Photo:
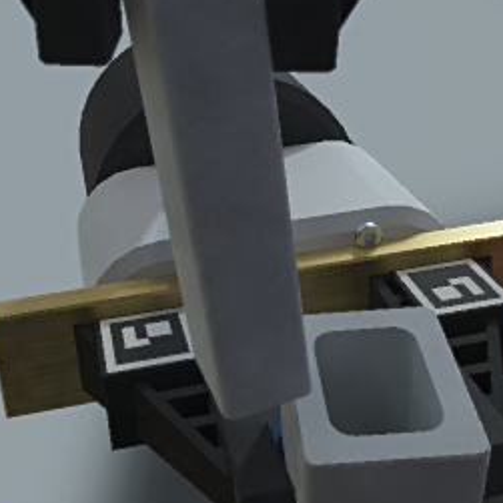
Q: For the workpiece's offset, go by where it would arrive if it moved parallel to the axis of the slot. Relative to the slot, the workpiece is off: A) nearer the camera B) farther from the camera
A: A

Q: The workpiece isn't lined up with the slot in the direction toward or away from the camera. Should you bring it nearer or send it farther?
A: Farther

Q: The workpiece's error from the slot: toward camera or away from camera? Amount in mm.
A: Toward camera, 3.3 mm.

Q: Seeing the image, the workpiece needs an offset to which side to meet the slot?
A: The right

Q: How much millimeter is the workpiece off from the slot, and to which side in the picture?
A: 16.0 mm to the left

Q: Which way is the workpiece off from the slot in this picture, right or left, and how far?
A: Left, 16.0 mm

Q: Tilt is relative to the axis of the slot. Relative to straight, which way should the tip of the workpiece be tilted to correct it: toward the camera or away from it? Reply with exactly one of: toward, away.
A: away

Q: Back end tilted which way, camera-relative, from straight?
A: Away from the camera.

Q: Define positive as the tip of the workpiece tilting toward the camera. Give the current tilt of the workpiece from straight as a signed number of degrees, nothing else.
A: 4.2

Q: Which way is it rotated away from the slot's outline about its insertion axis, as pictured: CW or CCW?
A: CCW

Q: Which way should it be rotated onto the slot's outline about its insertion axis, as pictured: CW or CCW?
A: CW

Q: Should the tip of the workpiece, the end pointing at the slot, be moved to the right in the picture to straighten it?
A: No
